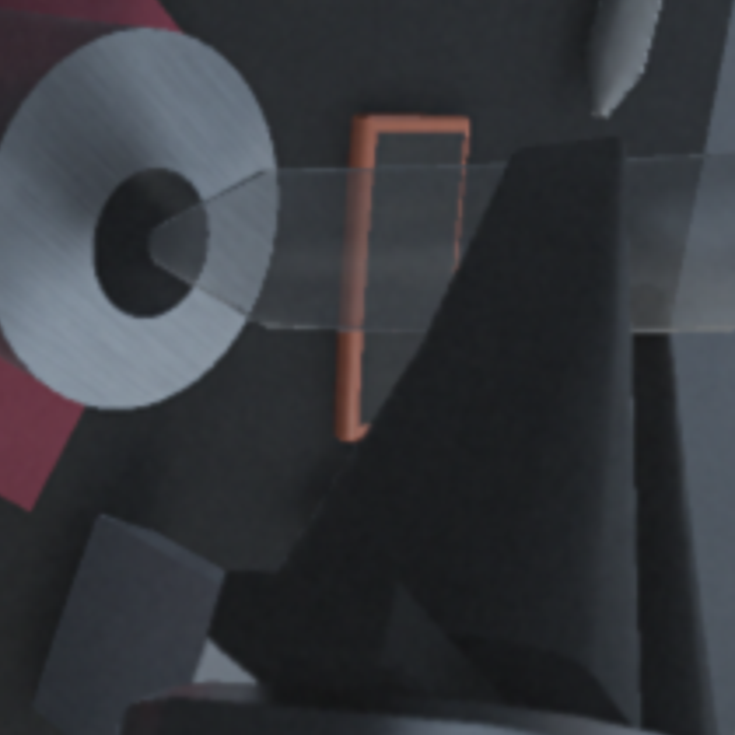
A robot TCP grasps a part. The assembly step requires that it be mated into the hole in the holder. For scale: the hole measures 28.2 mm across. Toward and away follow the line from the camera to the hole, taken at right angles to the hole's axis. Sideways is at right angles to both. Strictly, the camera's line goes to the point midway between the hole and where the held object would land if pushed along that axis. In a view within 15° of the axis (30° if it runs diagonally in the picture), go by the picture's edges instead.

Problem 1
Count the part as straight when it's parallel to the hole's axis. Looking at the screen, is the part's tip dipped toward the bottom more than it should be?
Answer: Yes

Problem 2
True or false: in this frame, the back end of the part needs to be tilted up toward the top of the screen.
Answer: False

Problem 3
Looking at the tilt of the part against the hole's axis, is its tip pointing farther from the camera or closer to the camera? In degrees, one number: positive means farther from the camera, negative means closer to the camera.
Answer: -11

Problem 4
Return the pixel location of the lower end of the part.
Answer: (159, 245)

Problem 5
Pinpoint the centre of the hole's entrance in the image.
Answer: (153, 243)

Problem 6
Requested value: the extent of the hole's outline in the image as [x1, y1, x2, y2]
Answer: [92, 167, 209, 318]

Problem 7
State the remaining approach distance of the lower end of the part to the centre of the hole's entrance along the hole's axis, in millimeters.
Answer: 1.2 mm

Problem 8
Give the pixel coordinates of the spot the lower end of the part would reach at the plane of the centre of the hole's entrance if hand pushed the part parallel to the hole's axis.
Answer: (155, 244)
